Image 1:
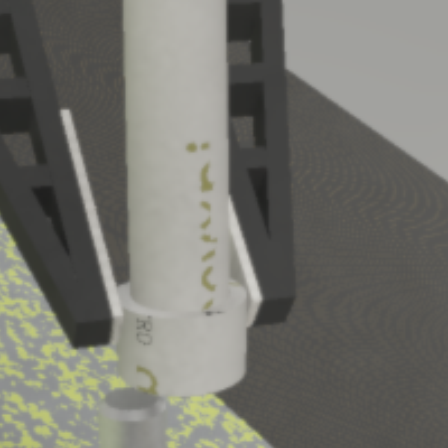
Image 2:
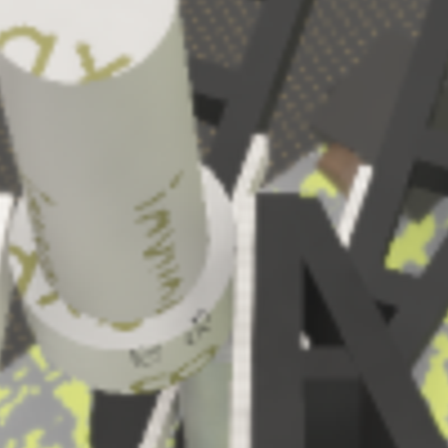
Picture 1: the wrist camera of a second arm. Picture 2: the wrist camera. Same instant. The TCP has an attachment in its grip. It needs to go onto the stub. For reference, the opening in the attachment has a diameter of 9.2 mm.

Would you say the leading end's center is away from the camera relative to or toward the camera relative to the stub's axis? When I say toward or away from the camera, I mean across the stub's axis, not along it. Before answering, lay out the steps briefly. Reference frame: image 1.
Image 1: leading end at (181, 370), stub at (131, 398)
Image 2: leading end at (132, 291), stub at (223, 303)
Let g be the gap along the axis, d the offset away from image 1's camera, and s the offset to the right in image 1
s ≈ 6.3 mm
In image 1 it looks 3.2 mm out along the axis: 0.9 g + 0.43 d - 0.01 s = 3.2
In image 2 it looks 1.3 mm out along the axis: 0.34 g - 0.89 d + 0.31 s = 1.3
Solving: g = 2.8 mm, d = 1.8 mm
So: away
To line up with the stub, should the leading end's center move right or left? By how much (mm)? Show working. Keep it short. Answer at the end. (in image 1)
Leading end at (181, 370), stub at (131, 398)
Gap along the axis ≈ 2.8 mm
Pushed straight on, it lands at (182, 390)
Its miss has a component of 51.1 px right
Scale that way ≈ 8.1 px/mm
Offset = 51.1 / 8.1 = 6.3 mm
So: left, 6.3 mm
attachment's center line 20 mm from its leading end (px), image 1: (178, 208)
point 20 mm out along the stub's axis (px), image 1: (123, 238)
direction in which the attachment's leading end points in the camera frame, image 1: [0.00, 0.85, 0.53]
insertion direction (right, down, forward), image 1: [0.00, 0.85, 0.53]
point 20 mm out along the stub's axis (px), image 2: (216, 198)
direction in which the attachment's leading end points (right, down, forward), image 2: [-0.01, 0.37, 0.93]
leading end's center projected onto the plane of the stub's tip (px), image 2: (134, 304)
